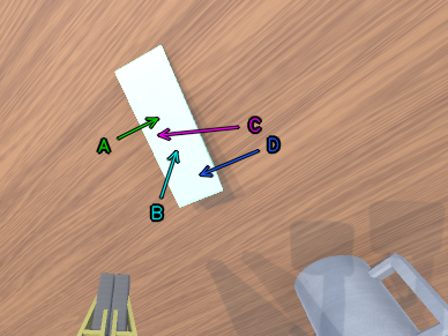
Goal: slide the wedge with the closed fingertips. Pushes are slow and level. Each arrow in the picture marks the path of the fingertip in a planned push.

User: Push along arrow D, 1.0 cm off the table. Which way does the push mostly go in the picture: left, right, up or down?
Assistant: left

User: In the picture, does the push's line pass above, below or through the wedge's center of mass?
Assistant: Below it

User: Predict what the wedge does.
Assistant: It slides, and turns clockwise by about 20° (seen from above).
